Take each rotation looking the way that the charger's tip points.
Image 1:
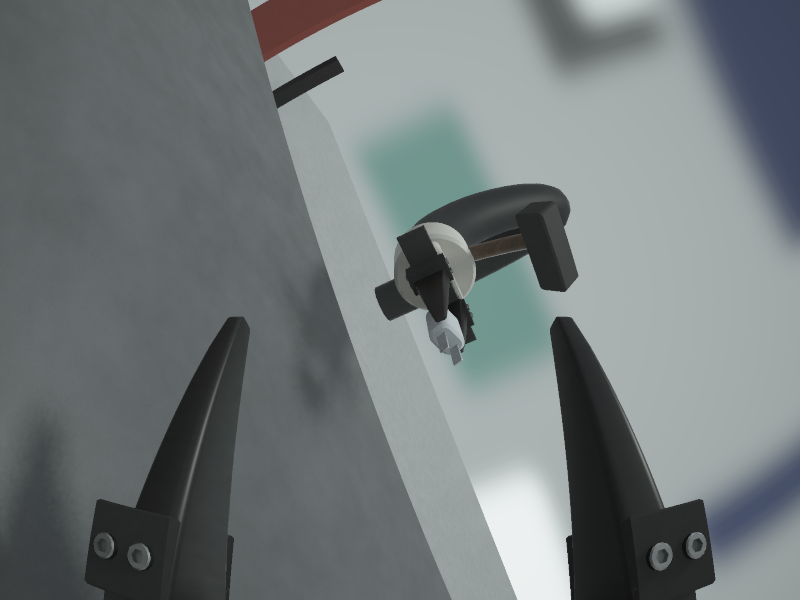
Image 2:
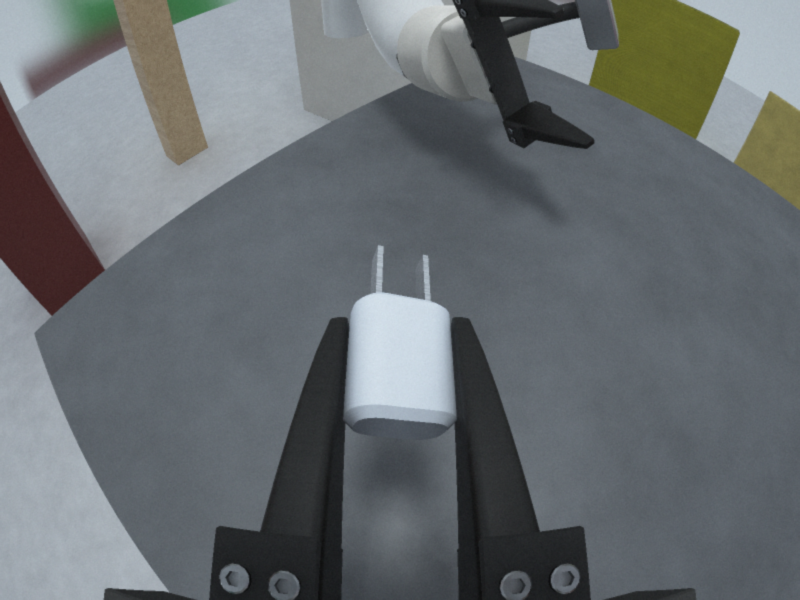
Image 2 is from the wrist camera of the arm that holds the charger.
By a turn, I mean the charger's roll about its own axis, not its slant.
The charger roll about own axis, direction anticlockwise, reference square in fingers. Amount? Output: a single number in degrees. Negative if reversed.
-17

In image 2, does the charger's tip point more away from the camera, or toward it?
away
